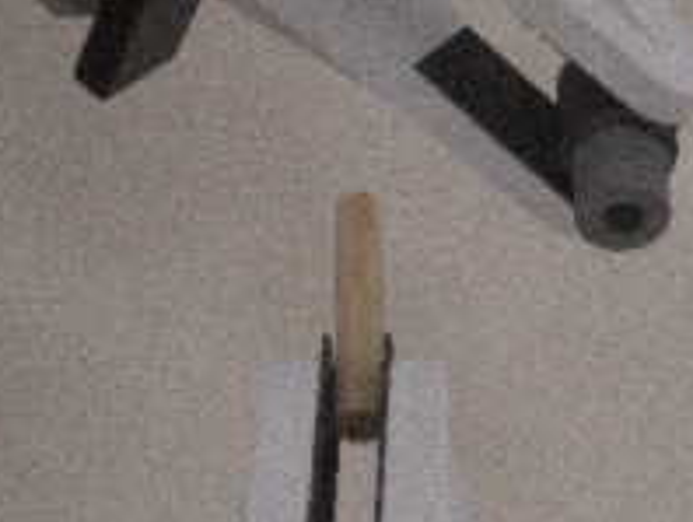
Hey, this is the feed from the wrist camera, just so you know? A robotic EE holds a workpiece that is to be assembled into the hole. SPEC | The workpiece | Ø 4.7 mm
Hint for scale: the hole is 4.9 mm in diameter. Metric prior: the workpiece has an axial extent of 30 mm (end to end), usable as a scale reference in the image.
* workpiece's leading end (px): (358, 209)
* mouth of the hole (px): (623, 220)
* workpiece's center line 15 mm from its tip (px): (359, 312)
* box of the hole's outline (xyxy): [601, 204, 645, 235]
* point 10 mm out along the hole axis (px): (628, 286)
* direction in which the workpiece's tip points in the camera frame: [-0.05, -0.79, 0.61]
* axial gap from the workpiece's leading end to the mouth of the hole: 8.5 mm
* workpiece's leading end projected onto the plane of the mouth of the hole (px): (361, 152)
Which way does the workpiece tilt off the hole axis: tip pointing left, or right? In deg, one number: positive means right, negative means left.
-3
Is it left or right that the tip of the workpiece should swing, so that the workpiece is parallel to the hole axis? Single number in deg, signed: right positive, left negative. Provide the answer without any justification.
+3
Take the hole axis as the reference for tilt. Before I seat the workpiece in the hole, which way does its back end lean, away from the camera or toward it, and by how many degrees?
Toward the camera, by 3 degrees.
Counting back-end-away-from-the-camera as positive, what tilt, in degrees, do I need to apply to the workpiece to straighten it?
3 degrees
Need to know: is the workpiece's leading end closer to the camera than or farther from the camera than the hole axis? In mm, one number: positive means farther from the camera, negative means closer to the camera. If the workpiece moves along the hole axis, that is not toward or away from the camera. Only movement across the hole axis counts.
-10.4
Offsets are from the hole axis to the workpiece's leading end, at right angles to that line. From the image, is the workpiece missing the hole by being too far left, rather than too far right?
Yes
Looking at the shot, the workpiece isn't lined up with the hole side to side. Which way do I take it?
Right
